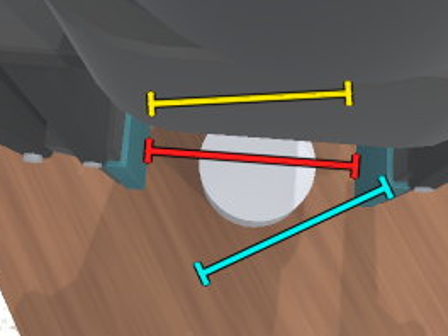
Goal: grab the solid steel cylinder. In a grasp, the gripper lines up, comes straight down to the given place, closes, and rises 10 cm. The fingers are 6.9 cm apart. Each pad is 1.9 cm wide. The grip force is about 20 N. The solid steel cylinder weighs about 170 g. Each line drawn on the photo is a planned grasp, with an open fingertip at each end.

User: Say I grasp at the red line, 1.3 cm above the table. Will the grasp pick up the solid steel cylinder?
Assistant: Yes.
